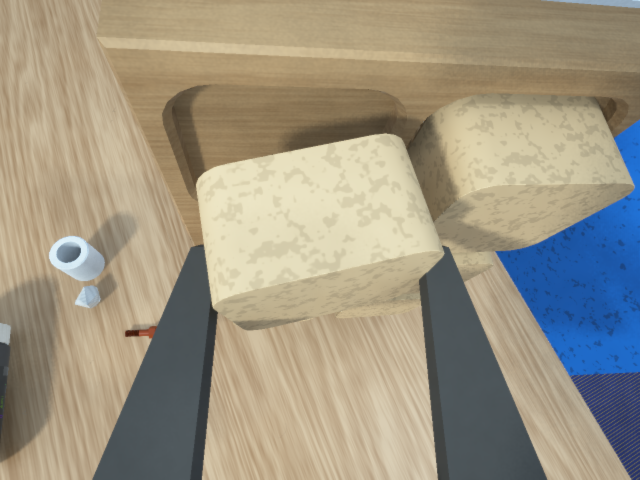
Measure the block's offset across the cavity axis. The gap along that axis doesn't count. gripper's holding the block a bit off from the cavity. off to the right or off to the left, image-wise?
to the right
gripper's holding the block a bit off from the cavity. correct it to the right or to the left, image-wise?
to the left
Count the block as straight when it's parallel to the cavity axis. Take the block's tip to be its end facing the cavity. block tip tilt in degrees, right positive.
-8
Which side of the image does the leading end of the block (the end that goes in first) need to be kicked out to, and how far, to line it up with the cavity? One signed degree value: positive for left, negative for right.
-8°
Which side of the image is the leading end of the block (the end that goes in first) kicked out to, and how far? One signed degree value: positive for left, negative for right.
8°
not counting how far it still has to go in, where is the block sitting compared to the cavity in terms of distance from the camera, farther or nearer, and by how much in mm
nearer, 1.8 mm
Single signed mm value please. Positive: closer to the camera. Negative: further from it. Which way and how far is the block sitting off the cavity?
1.8
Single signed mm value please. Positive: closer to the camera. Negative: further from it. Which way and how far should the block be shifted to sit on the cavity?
-1.8
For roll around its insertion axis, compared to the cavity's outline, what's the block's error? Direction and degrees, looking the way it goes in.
Counterclockwise 8°
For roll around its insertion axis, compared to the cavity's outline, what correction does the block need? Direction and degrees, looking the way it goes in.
Clockwise 8°
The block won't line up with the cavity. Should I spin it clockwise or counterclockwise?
Spin it 8° clockwise.
